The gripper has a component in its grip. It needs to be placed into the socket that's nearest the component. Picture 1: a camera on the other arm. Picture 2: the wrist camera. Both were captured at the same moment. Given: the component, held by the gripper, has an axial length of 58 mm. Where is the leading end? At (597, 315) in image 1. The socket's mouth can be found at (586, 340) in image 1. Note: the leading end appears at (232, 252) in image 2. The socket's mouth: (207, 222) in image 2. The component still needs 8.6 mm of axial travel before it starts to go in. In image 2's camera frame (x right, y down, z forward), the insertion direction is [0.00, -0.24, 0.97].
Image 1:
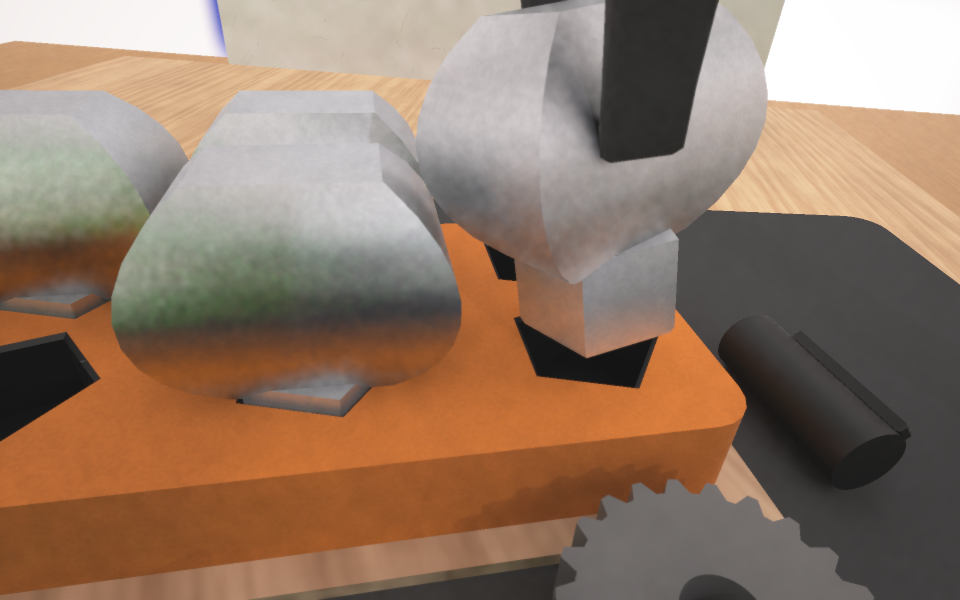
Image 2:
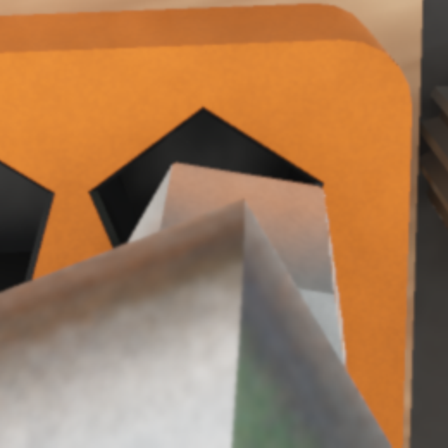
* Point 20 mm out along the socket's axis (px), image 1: (600, 260)
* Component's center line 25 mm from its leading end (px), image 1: (594, 200)
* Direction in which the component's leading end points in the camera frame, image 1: [0.13, 0.86, 0.49]
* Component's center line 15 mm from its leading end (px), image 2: (226, 339)
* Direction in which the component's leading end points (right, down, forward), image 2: [0.09, -0.39, 0.92]
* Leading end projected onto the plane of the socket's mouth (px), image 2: (228, 220)
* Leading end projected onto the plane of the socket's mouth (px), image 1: (591, 348)

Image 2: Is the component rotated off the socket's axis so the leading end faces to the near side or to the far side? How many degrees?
Near side, 9°

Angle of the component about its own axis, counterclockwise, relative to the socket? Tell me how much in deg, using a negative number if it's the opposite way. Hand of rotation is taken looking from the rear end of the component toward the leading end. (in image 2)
+26

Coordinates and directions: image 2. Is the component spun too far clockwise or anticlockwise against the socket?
anticlockwise

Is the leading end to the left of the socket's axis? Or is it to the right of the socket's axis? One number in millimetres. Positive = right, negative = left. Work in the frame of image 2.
+3.0

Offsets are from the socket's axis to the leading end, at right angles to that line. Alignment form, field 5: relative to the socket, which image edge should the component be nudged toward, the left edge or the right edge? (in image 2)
Left edge

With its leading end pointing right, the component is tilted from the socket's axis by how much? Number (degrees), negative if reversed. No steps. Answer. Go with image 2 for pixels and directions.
+6

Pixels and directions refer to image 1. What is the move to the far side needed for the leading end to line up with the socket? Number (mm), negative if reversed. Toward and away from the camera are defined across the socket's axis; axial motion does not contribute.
+2.6

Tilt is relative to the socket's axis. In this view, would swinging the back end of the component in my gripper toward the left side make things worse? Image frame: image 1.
Yes
